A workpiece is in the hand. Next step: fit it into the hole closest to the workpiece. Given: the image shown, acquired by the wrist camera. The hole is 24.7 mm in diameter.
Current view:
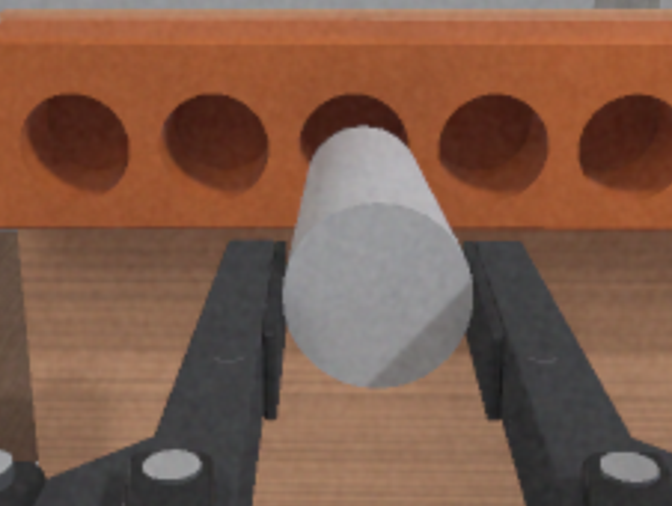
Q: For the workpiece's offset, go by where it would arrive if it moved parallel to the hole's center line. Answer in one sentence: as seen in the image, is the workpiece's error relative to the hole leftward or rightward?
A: Its error is rightward.
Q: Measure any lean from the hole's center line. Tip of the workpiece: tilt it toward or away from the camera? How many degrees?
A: Toward, 8.6°
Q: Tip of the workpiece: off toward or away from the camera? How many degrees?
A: Away, 8.6°
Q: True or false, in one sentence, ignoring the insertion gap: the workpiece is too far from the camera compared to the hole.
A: True, it is too far from the camera.
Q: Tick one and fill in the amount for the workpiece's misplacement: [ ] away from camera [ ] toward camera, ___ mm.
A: Away from camera, 2 mm
